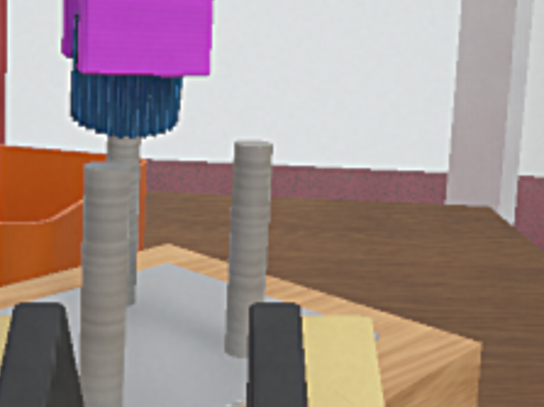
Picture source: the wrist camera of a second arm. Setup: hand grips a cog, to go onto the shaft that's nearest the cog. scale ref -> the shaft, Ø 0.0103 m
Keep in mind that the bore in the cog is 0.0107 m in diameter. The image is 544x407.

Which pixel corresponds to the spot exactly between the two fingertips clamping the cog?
[129, 64]

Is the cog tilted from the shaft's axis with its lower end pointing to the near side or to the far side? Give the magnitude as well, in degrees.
15° to the far side

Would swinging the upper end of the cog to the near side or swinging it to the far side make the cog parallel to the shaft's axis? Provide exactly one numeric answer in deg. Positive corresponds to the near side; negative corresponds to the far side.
-15

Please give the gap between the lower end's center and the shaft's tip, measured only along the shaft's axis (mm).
10.7

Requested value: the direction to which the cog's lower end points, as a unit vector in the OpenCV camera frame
[-0.12, 0.92, 0.38]

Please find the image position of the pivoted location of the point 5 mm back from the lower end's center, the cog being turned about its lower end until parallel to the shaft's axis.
[125, 93]

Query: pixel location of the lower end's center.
[124, 115]

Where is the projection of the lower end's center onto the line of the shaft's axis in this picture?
[109, 118]

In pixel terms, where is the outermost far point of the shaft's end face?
[108, 161]

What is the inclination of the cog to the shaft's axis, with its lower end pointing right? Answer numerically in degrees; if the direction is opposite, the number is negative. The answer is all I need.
-3

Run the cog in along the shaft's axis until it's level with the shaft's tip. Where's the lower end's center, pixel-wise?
[122, 162]

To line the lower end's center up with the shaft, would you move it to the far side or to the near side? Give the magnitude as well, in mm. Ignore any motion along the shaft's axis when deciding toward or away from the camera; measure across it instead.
Unclear from this view: somewhere between 8.0 mm to the near side and 4.0 mm to the far side. A closer look or another angle would help.
